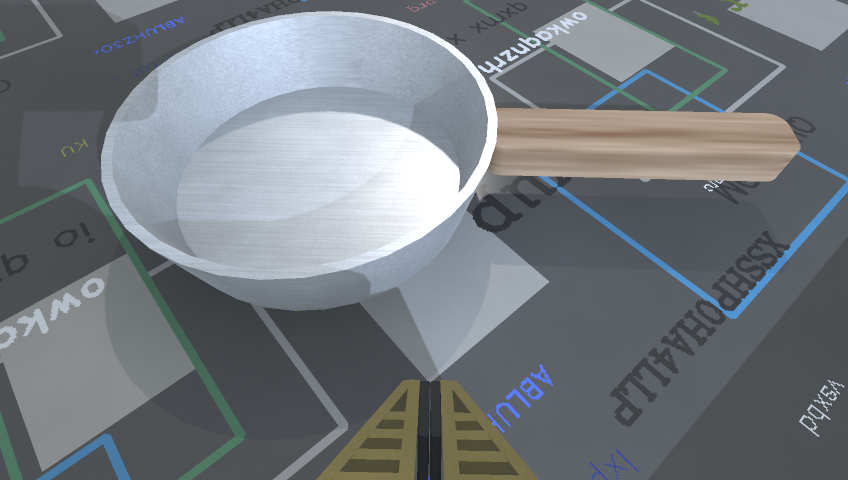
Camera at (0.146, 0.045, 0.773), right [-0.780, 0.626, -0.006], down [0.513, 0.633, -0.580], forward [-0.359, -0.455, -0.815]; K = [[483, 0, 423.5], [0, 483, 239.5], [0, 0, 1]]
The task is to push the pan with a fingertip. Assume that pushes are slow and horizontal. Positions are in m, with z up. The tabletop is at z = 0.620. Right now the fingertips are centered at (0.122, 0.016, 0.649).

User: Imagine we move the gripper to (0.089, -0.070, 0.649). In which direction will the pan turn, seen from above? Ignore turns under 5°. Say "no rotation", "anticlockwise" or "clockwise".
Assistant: no rotation
